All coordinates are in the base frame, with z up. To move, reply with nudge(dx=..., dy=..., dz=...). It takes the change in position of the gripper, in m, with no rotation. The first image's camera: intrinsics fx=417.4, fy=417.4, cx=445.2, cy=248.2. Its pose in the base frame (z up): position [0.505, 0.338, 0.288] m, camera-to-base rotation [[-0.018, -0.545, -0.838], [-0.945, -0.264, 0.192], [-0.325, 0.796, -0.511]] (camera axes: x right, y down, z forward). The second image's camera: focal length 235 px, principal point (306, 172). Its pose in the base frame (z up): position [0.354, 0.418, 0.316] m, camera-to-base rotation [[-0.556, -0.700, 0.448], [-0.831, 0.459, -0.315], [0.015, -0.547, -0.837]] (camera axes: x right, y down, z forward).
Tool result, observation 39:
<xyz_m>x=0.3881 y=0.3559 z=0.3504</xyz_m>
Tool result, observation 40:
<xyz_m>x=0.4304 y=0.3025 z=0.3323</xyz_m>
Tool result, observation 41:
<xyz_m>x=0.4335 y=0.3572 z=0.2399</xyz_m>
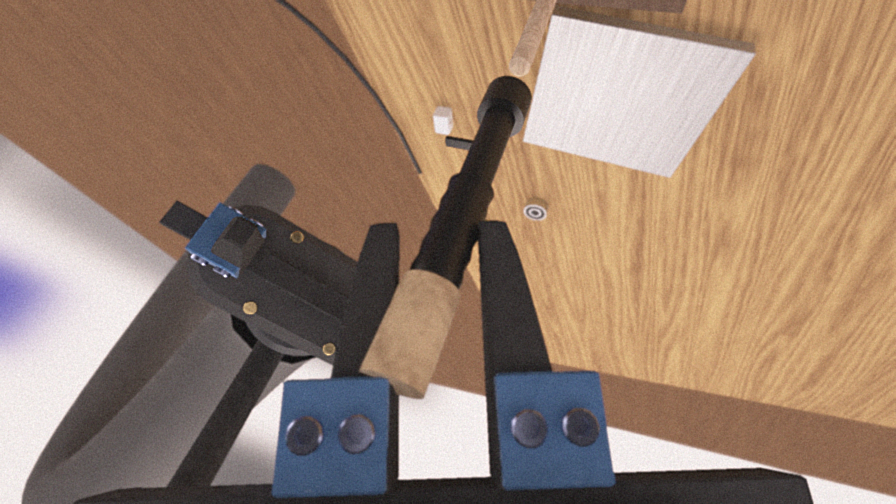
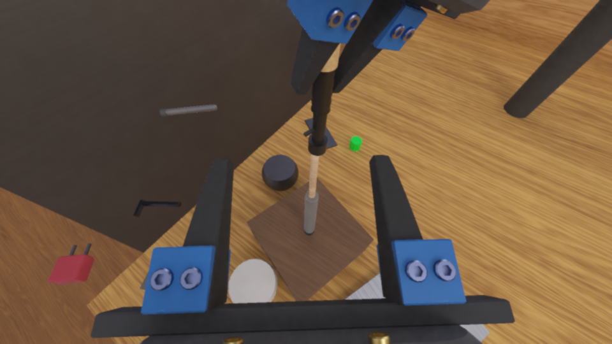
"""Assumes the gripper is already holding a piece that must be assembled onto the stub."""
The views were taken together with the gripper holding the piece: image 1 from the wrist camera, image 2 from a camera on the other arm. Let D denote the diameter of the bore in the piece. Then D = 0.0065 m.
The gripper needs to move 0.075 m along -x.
nudge(dx=-0.0750, dy=0.0000, dz=0.0000)
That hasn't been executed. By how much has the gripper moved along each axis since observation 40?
x=0.0031 y=0.0547 z=-0.0924
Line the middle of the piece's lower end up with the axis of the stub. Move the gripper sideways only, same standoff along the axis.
nudge(dx=0.0018, dy=0.0000, dz=0.0000)
